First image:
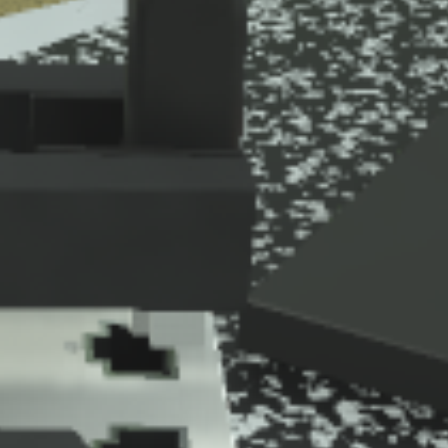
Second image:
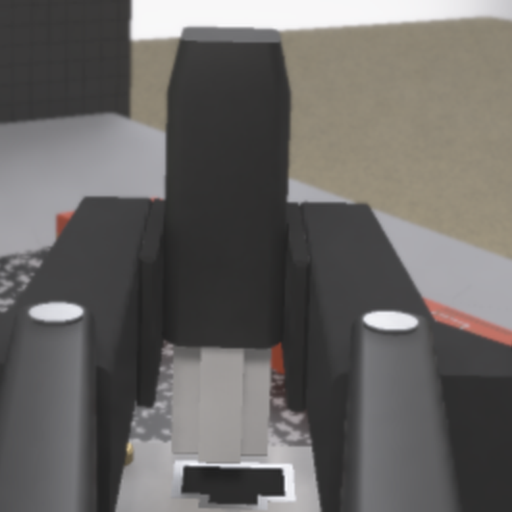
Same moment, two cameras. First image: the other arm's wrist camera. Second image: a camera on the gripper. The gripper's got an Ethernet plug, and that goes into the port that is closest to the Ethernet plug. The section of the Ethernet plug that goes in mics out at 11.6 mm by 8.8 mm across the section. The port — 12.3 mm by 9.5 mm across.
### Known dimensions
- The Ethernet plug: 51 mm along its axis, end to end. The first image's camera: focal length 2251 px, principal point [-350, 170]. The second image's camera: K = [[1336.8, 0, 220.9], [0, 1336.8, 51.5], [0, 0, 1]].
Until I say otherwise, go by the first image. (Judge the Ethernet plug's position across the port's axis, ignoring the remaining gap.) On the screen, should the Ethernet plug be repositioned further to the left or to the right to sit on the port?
It should be repositioned further to the left.
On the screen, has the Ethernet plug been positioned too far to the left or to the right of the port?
It has been positioned too far to the right.
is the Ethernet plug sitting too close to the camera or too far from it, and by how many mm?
too far from the camera, 2.2 mm
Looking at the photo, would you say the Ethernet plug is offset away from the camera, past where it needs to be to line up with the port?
Yes
